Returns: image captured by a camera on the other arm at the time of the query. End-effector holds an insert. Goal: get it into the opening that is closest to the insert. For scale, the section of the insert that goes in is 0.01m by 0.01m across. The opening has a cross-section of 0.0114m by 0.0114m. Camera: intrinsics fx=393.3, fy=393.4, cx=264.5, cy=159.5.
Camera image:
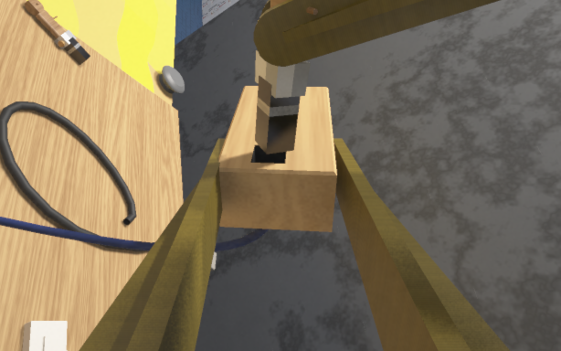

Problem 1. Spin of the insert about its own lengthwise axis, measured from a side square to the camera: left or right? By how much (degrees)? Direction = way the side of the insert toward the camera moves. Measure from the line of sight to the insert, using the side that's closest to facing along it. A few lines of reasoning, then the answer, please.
Across its tip, its midline runs from [260, 147] to [286, 144]
Square to the camera, that would run from [259, 144] to [288, 147]
So it's rolled about 26° right
Final answer: right, 26 deg

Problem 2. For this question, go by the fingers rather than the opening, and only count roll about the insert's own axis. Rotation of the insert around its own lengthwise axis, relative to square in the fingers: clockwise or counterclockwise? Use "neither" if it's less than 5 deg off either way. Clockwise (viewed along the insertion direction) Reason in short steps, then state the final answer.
Across its tip, its midline runs from [260, 147] to [286, 144]
Square in the fingers, that would run from [259, 144] to [288, 147]
So it's rolled about 28° counterclockwise
Final answer: counterclockwise

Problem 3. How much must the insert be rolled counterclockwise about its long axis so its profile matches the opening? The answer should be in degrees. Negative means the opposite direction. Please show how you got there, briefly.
Across its tip, its midline runs from [260, 147] to [286, 144]
Matched to the opening, that would run from [259, 144] to [288, 147]
So it's rolled about 28° counterclockwise
Final answer: -28

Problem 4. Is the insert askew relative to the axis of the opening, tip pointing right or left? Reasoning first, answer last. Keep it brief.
Tip at [274, 146]
20 mm back along its center line: [279, 88]
If it were straight, that would be at [273, 90]
The difference has a component of 5.9 px right
At about 3.22 px/mm, that's 5.9 / 3.22 = 1.8 mm
Its back end leans asin(1.8 / 20) = 5° that way, so its tip points left
Final answer: left

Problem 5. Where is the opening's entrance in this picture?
[269, 153]

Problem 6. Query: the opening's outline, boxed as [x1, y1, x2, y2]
[250, 144, 286, 163]

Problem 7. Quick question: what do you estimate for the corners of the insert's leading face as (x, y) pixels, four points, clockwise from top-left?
[255, 141], [280, 138], [292, 150], [266, 154]

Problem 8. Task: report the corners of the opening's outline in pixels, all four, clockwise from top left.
[254, 144], [286, 145], [285, 163], [250, 162]

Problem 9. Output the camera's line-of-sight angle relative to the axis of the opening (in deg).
58 deg

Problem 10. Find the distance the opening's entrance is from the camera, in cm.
13.4 cm

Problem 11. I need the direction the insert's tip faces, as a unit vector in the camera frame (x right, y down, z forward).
[-0.07, 0.88, 0.47]

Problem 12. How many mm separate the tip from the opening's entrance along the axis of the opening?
3.3 mm

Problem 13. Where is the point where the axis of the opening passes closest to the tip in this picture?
[269, 145]

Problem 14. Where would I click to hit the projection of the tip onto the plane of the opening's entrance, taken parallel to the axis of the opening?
[274, 154]
